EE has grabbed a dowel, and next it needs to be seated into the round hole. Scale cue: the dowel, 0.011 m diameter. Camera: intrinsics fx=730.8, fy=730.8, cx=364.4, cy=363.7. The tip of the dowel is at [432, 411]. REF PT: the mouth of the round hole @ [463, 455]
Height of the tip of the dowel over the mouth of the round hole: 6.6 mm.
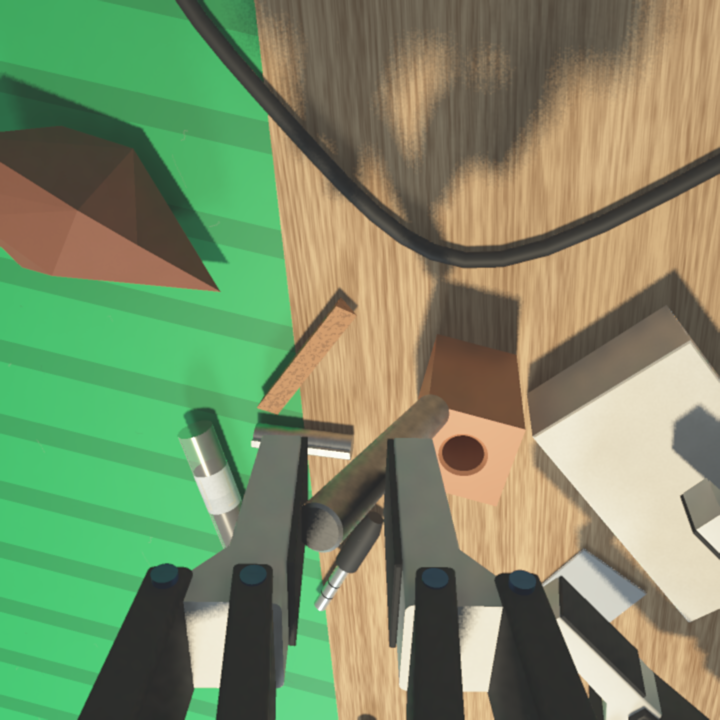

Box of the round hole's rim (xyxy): [441, 437, 484, 473]
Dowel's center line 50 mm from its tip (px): [373, 471]
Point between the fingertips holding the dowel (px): [346, 475]
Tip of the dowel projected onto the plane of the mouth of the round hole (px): [433, 401]
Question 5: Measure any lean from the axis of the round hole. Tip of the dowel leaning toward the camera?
No
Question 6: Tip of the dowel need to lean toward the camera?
Yes
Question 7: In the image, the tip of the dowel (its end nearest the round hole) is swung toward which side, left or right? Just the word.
right
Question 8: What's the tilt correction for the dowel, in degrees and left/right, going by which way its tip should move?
14° left
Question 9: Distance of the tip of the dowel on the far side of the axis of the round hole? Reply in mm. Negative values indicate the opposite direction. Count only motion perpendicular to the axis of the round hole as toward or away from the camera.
-19
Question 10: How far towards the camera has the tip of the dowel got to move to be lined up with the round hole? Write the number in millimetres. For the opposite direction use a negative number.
-19
